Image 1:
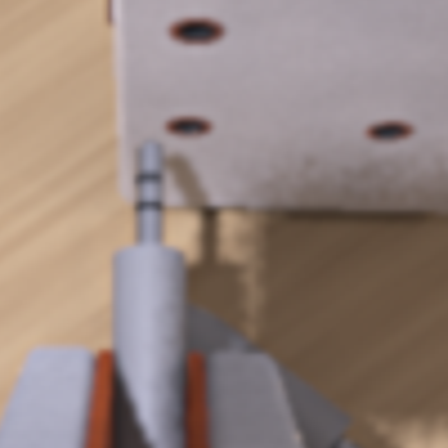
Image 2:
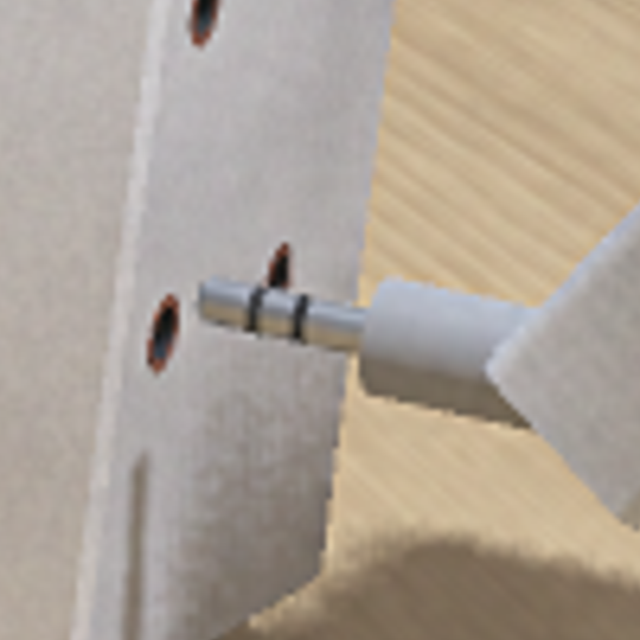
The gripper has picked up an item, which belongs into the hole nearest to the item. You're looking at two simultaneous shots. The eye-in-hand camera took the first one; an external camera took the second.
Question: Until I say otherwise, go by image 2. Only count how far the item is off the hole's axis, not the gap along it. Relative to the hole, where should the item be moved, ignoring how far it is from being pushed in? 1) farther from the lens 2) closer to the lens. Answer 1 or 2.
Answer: 1

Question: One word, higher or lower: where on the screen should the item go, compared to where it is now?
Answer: lower
